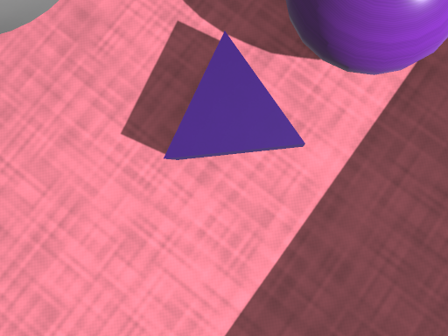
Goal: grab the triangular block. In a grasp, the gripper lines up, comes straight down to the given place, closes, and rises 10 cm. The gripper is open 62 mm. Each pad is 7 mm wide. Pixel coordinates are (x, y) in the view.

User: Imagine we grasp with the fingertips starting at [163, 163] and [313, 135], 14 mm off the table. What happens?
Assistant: It's held firmly, and lifts cleanly.
